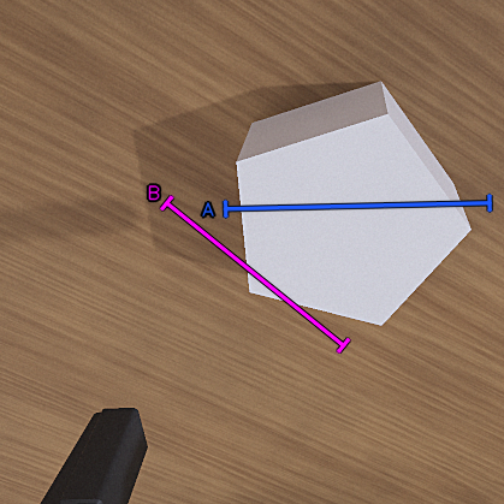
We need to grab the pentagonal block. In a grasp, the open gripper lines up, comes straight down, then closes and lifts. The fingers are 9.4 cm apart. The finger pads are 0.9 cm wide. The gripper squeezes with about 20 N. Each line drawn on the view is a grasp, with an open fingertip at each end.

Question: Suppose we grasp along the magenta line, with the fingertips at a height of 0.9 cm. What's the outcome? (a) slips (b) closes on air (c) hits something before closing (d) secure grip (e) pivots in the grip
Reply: b
